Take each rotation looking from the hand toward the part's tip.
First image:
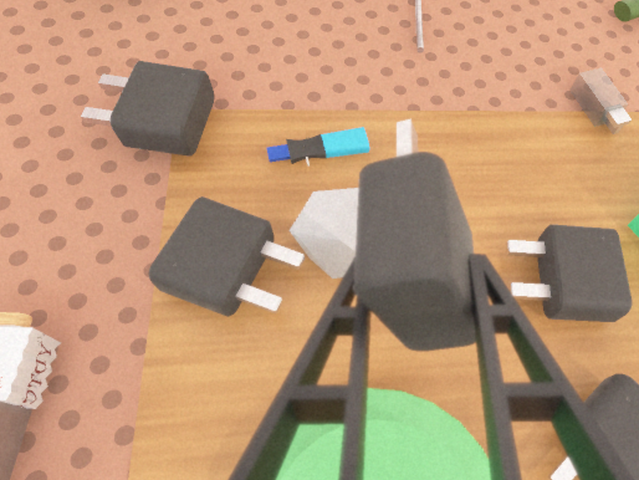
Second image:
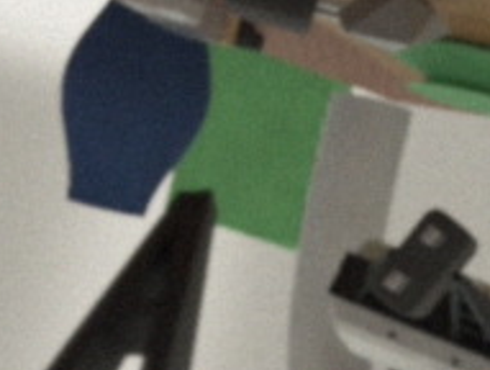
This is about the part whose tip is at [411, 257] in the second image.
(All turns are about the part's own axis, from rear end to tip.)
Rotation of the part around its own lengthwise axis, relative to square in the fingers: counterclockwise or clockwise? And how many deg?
counterclockwise, 18°
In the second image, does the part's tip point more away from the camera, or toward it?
toward
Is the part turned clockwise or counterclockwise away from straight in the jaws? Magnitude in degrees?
counterclockwise, 18°
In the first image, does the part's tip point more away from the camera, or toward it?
away
